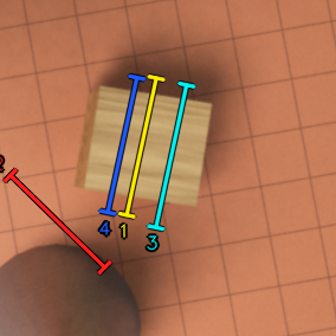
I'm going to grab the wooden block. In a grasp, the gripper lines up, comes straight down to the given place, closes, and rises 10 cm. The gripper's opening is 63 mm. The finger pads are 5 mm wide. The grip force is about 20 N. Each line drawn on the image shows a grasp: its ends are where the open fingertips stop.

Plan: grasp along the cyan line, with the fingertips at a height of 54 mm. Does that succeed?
No.
